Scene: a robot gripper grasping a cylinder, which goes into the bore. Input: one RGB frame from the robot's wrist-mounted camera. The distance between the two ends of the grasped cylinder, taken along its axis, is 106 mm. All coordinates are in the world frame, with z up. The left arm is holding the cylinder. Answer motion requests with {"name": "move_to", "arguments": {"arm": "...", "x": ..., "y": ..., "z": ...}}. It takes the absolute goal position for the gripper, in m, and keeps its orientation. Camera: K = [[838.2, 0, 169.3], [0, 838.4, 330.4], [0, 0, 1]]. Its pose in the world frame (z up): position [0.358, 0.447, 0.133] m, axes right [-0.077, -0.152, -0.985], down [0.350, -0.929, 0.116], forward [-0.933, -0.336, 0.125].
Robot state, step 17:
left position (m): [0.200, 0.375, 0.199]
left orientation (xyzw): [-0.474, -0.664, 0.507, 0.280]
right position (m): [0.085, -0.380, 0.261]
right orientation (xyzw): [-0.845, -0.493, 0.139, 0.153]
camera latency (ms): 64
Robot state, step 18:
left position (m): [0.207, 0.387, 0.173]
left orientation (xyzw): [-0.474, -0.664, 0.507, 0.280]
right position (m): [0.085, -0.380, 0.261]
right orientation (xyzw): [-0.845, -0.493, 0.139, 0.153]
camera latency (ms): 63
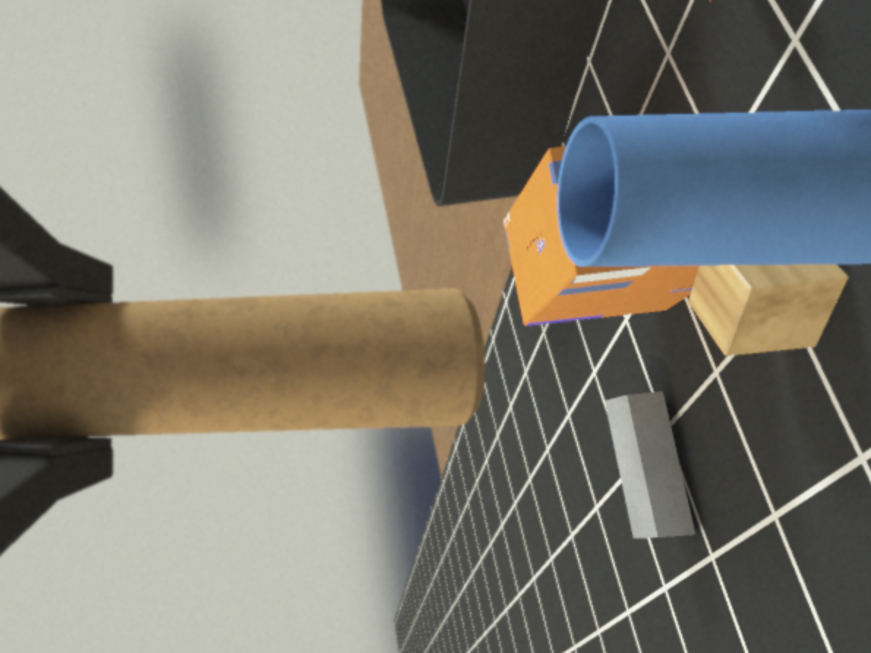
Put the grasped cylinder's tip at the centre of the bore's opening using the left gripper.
{"name": "move_to", "arguments": {"arm": "left", "x": 0.188, "y": 0.410, "z": 0.145}}
